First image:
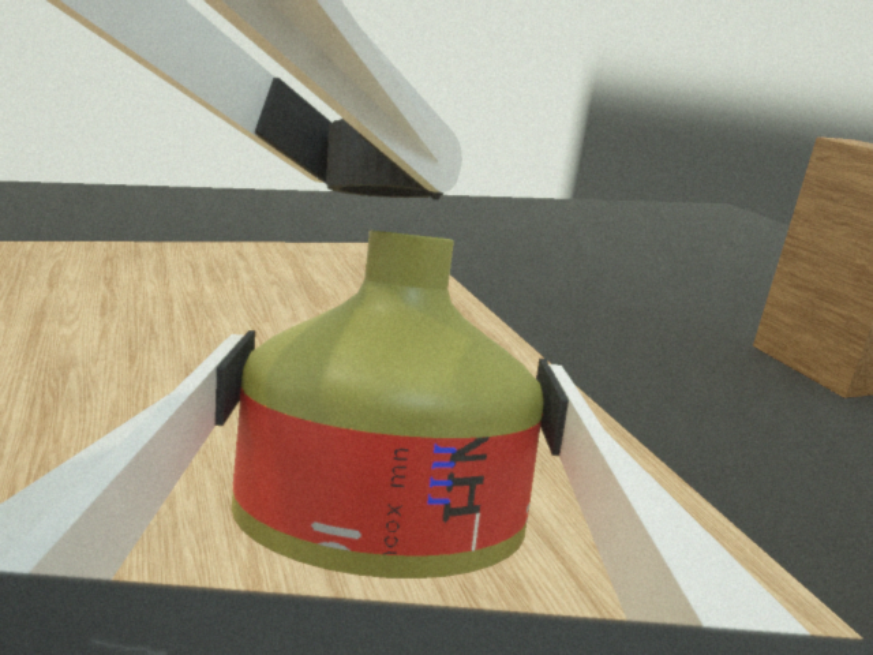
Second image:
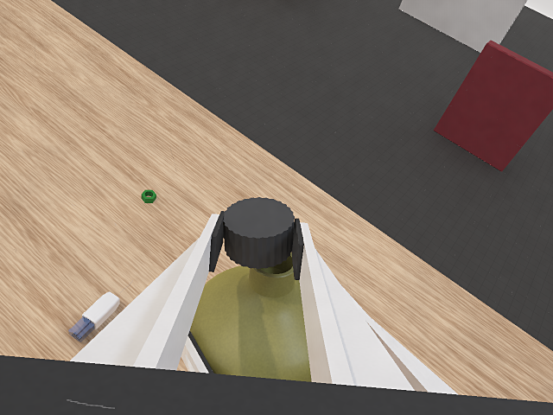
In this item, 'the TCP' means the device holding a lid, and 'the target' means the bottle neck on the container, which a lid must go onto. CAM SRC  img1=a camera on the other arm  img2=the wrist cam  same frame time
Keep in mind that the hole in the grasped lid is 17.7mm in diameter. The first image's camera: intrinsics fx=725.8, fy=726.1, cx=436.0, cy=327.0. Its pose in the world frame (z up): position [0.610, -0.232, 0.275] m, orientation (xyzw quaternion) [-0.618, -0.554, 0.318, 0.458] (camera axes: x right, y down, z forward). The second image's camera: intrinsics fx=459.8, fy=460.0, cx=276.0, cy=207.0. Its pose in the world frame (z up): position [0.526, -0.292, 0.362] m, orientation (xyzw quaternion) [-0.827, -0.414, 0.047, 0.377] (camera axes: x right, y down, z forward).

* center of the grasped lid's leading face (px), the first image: (385, 191)
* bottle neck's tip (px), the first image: (411, 234)
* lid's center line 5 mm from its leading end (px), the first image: (386, 165)
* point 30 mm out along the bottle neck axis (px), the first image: (429, 75)
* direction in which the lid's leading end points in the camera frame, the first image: [-0.05, 1.00, 0.08]
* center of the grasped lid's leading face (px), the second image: (258, 246)
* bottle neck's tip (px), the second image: (274, 260)
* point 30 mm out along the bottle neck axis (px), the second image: (283, 186)
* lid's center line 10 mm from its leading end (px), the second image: (258, 221)
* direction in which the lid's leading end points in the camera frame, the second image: [-0.02, 0.83, 0.55]
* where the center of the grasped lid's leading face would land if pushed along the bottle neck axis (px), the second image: (257, 263)
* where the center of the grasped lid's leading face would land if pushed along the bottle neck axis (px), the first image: (381, 231)
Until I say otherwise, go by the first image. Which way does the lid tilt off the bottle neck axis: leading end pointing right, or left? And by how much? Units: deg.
right, 4°
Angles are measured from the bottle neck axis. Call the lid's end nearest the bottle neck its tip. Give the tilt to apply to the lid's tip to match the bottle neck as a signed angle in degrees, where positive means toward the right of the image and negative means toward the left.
-4°
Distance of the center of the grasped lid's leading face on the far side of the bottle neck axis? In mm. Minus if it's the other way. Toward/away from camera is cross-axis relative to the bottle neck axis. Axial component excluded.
+2
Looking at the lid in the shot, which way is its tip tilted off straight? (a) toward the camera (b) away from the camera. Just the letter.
a
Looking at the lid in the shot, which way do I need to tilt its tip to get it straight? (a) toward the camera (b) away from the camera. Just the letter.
b
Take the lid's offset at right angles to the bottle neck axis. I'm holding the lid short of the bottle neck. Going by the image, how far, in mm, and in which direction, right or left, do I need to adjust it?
6 mm, right
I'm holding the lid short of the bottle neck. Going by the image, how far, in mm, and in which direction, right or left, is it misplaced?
6 mm, left
